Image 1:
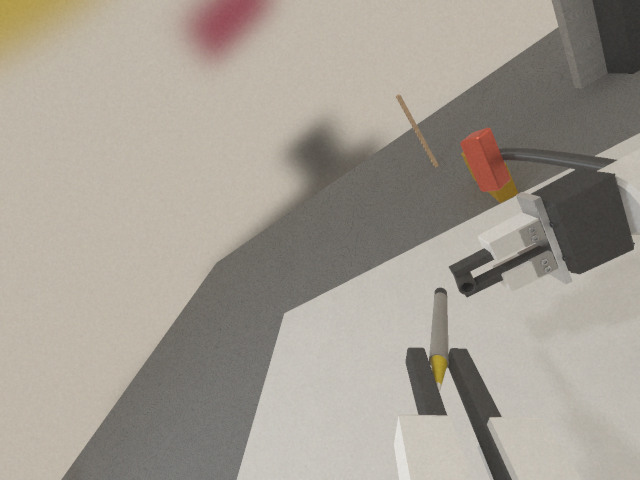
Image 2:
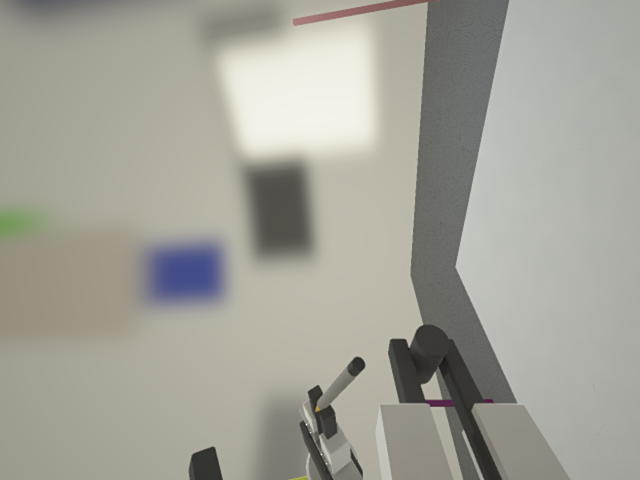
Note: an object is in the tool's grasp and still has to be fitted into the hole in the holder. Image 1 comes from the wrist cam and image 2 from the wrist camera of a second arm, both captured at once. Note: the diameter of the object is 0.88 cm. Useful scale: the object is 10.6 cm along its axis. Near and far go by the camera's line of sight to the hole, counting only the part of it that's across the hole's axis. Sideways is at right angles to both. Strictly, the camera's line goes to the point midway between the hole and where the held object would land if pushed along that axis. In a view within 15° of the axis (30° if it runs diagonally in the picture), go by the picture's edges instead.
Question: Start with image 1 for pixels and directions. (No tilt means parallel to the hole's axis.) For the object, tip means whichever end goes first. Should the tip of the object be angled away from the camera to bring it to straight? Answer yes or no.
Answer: no
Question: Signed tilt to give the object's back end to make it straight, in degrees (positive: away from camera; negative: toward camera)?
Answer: +16°
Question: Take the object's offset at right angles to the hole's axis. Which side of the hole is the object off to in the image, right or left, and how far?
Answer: Left, 20.1 mm
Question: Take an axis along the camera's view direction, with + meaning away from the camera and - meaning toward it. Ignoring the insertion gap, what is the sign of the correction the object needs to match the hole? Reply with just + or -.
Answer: +
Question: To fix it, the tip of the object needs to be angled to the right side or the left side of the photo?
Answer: It needs to be angled to the left side.
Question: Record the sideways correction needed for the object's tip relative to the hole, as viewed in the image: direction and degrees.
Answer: Left, 5°
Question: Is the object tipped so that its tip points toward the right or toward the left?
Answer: Its tip points toward the right.
